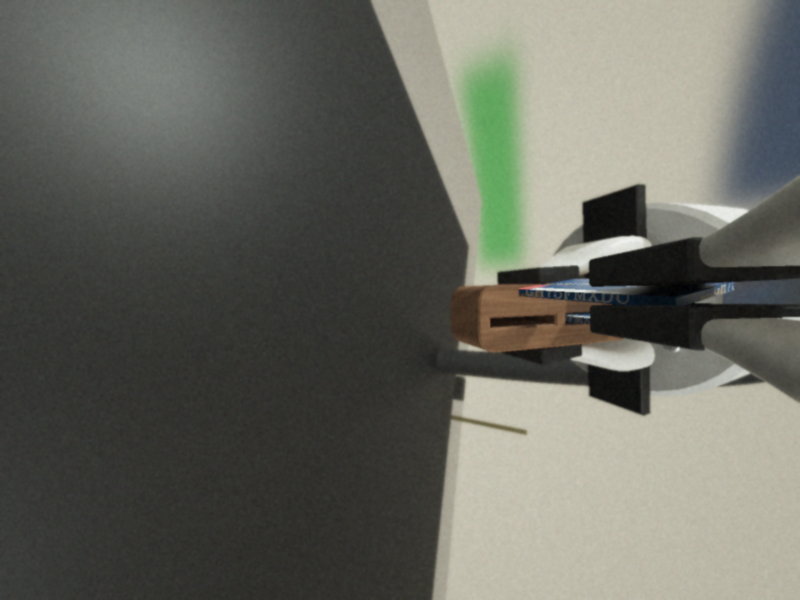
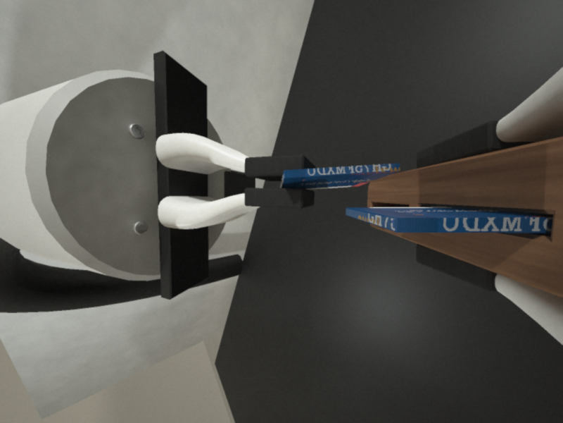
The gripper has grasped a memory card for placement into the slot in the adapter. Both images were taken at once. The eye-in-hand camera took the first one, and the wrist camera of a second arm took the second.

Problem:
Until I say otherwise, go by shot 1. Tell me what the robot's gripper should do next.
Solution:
Swing the memory card's rear end 3.0° toward the top of the picture and 6.6° nearer to the camera, pivoting on its leading end. Roll it 6.7° clockwise, as seen from its rear end. Shift the memory card 11 mm toward the bottom of the picture and 3 mm nearer to the camera. Then push it straight in.

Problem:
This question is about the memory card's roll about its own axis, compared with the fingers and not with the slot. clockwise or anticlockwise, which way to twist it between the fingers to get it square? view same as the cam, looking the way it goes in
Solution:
clockwise

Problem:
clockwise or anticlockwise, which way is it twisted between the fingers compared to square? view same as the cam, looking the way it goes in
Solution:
anticlockwise
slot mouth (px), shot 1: (525, 321)
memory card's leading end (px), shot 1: (547, 287)
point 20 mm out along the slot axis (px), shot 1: (588, 329)
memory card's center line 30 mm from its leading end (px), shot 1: (692, 293)
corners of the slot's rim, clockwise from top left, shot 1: (491, 318), (556, 314), (555, 324), (491, 328)
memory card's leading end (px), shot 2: (375, 176)
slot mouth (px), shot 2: (385, 207)
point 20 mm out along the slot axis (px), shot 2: (329, 207)
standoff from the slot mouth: 5 mm
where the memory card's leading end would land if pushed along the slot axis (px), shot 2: (391, 176)
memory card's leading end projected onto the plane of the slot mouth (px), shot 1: (533, 287)
